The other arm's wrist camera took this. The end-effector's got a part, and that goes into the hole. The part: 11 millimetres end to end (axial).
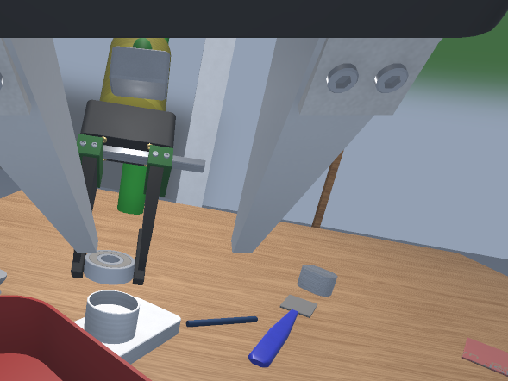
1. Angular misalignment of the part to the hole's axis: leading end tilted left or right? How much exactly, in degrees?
right, 1 deg
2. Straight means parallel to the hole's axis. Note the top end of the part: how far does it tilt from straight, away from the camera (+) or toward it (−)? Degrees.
-2°
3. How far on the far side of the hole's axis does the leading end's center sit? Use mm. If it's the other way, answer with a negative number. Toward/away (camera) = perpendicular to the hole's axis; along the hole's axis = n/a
-0.3
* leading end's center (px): (108, 273)
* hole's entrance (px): (113, 301)
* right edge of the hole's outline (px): (138, 304)
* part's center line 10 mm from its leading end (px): (110, 259)
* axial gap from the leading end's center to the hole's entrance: 19.6 mm
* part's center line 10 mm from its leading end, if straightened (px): (110, 259)
